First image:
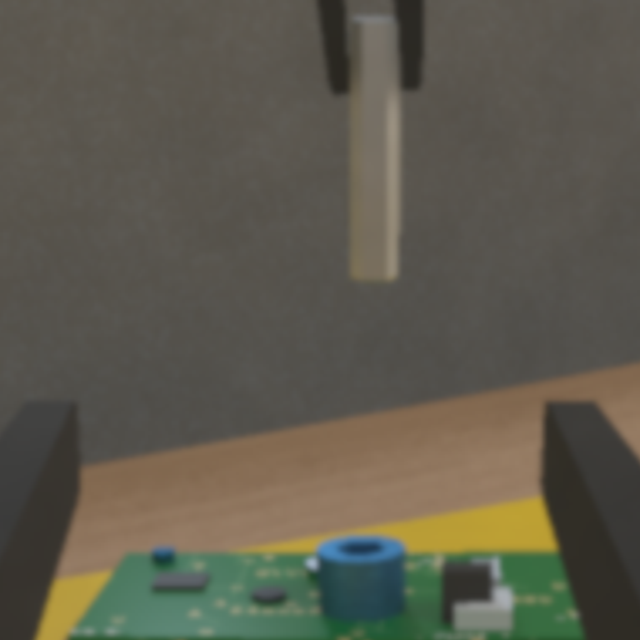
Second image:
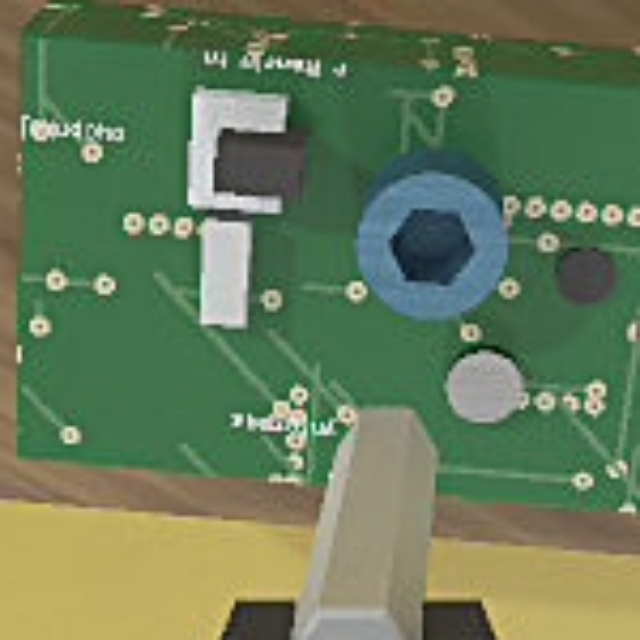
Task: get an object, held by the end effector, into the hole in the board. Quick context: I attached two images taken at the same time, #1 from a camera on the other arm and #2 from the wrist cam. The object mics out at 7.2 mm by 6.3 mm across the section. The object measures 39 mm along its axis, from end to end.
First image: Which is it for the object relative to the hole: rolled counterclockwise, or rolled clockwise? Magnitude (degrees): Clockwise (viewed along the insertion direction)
counterclockwise, 5 deg
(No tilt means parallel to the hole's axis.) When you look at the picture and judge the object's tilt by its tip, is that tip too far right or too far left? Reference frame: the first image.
The tip is too far left.
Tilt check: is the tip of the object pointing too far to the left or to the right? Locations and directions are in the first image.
left
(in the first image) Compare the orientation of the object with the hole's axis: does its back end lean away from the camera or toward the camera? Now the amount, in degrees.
toward, 6 deg
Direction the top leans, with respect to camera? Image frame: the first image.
Toward the camera.
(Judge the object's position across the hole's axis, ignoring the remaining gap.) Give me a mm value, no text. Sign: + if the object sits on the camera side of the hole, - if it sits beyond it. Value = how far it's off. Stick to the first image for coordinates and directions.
-2
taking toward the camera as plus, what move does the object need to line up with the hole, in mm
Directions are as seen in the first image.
+2 mm
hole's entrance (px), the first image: [361, 548]
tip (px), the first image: [373, 277]
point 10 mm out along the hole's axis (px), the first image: [359, 485]
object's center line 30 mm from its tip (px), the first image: [374, 78]
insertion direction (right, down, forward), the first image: [0.03, 0.99, 0.16]
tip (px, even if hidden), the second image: [387, 448]
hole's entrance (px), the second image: [432, 247]
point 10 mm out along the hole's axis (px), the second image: [431, 281]
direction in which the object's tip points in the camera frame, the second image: [0.06, -0.33, 0.94]
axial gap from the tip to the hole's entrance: 42 mm
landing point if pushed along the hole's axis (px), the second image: [398, 270]
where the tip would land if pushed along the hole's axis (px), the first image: [380, 543]
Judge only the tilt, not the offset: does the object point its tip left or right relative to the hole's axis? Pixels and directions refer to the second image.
right
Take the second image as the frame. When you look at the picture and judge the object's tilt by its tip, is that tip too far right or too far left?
The tip is too far right.
